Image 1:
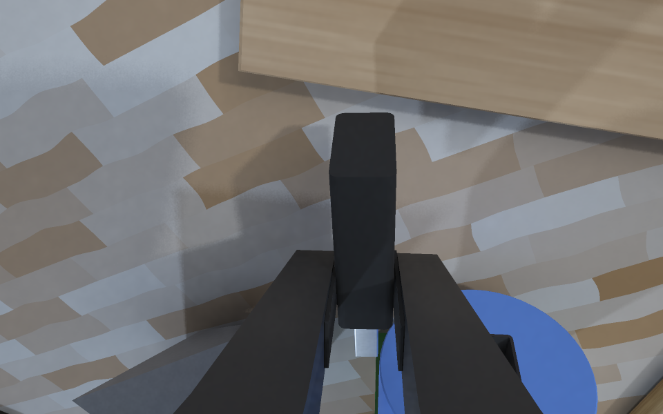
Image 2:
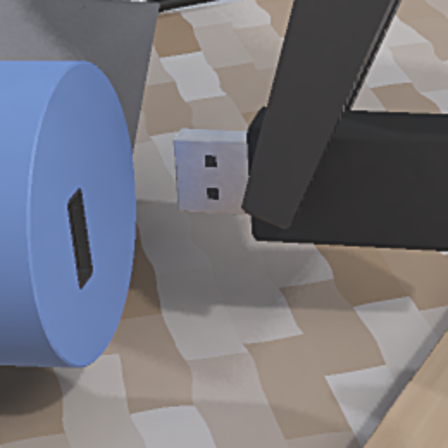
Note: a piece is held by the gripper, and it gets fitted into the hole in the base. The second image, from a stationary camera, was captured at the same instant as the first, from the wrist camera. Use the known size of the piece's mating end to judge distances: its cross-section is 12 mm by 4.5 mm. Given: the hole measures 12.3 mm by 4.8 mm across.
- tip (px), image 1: x=366, y=333
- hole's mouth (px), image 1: x=502, y=361
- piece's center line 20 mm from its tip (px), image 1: x=365, y=262
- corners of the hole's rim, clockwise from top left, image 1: x=486, y=336, x=509, y=337, x=519, y=388, x=495, y=387
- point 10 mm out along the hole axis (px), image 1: x=511, y=331
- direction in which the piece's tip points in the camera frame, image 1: [0.05, 0.79, 0.61]
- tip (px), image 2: x=179, y=169
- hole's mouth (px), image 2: x=80, y=238
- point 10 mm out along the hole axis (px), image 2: x=148, y=240
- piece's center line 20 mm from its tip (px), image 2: x=307, y=176
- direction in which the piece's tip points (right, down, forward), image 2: [-0.98, -0.06, 0.18]
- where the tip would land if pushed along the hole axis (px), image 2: x=140, y=169
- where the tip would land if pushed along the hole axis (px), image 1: x=366, y=351

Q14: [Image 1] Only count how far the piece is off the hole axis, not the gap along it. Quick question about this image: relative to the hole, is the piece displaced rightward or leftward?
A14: It's displaced leftward.

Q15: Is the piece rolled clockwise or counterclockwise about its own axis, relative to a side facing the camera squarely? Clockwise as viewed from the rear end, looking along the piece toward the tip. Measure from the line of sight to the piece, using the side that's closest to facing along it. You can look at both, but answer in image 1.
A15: clockwise

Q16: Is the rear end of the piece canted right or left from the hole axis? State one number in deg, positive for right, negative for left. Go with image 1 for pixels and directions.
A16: -1

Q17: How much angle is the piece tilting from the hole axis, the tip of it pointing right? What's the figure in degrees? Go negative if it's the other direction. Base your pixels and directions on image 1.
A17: 1

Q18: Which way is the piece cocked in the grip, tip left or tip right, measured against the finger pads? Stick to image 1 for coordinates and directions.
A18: right

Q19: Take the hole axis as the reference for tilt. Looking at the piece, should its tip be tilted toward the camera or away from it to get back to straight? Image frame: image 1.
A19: away
